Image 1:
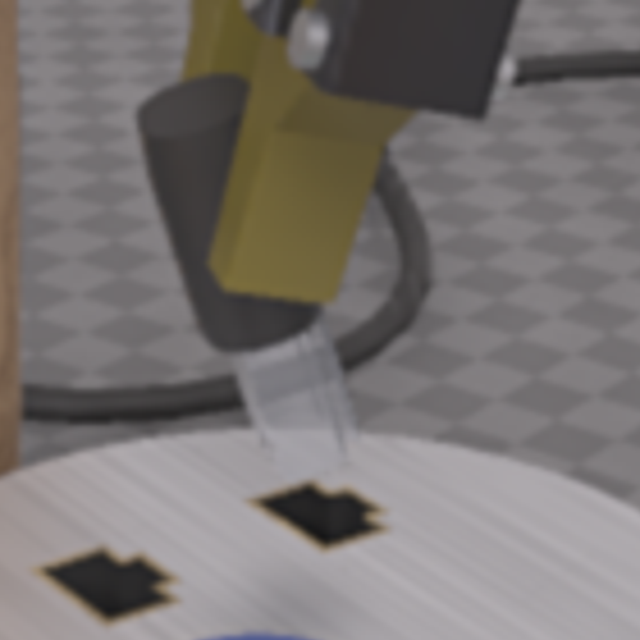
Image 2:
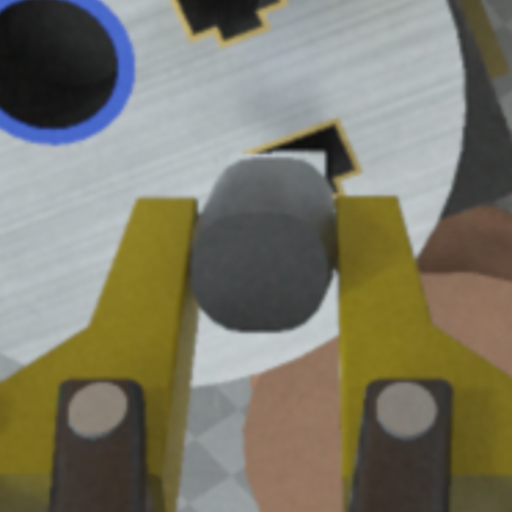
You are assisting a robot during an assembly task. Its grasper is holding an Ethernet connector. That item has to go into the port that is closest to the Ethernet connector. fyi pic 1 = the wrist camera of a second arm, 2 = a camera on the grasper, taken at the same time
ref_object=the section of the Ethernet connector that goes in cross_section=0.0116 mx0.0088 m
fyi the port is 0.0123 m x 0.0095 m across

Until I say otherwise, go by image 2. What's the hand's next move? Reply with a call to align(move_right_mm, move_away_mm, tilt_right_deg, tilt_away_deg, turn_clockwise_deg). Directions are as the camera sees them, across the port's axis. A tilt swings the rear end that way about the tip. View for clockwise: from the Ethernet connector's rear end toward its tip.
align(3.0, 2.3, 1, 17, -21)

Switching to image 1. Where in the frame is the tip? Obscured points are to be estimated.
(302, 450)

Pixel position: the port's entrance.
(317, 515)

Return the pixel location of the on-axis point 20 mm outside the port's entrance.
(322, 331)

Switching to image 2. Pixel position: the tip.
(278, 180)

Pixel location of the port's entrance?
(302, 162)

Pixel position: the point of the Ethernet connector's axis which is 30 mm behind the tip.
(264, 249)

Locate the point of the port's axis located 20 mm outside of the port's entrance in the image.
(300, 248)

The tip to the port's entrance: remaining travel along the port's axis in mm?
9 mm

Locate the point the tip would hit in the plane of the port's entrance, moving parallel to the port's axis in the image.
(280, 145)

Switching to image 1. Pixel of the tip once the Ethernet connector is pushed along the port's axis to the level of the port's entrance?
(301, 530)
